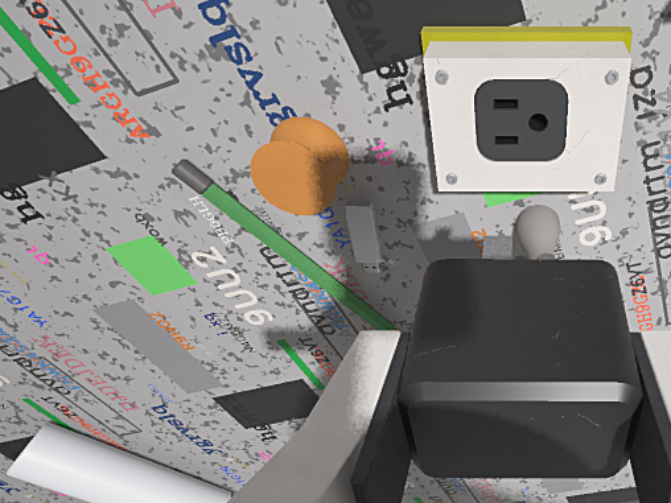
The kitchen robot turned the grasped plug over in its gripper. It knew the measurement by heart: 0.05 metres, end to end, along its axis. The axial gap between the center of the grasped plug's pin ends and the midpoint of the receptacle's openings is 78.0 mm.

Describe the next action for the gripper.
It's lined up and straight, so guide it straight in.
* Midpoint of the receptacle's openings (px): (521, 123)
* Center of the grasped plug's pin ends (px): (521, 259)
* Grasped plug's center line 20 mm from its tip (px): (520, 318)
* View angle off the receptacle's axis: 22.9°
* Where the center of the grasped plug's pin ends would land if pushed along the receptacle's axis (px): (520, 123)
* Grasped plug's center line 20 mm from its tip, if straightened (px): (521, 318)
